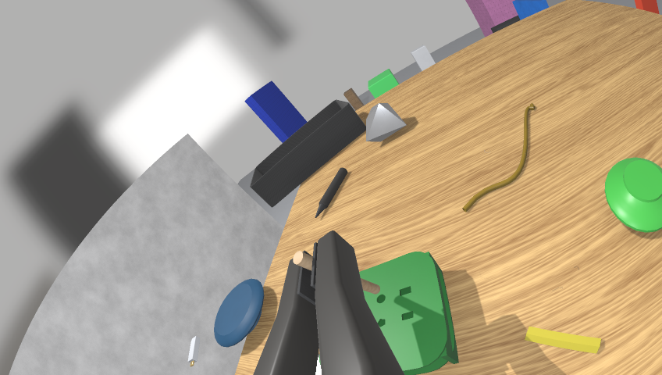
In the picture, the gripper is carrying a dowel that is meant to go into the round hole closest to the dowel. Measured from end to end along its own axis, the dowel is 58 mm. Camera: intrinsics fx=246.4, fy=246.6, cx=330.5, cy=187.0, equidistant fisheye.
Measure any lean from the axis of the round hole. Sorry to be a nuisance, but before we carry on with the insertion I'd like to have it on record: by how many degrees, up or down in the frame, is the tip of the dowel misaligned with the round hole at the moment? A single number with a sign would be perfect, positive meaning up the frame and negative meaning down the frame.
+10.3°
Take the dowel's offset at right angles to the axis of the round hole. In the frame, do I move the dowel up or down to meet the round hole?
down
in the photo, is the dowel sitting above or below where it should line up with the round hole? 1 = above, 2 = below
1
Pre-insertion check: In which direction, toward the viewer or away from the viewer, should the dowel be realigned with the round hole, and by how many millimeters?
Away from the viewer, 3.0 mm
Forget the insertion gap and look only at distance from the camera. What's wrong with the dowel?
Too close to the camera.
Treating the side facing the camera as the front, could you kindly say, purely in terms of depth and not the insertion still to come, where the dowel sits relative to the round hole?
In front of it
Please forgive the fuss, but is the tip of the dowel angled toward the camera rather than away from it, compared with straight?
No
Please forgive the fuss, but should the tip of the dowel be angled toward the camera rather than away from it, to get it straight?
Yes
